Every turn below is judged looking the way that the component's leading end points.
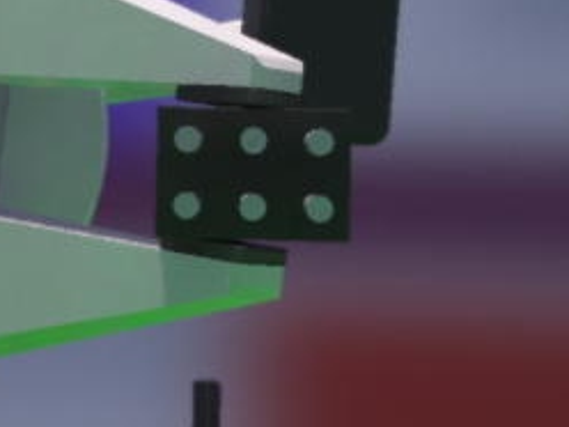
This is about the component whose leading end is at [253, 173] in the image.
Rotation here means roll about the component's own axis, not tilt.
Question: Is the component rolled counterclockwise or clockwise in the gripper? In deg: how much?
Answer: clockwise, 5 deg
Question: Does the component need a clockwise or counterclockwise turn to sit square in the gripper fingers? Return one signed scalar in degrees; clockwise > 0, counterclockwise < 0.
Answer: -5
